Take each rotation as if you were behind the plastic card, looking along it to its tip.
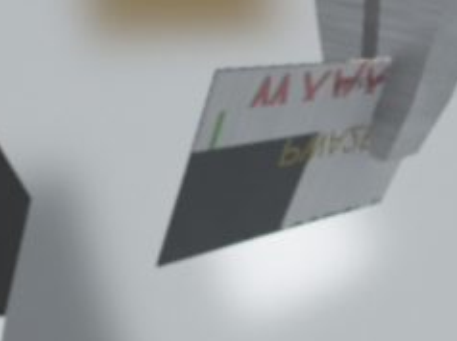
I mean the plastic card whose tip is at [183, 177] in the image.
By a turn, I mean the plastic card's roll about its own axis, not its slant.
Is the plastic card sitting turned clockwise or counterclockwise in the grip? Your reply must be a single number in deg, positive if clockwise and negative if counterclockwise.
-19
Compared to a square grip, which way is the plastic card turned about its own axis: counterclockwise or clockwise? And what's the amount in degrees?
counterclockwise, 19°
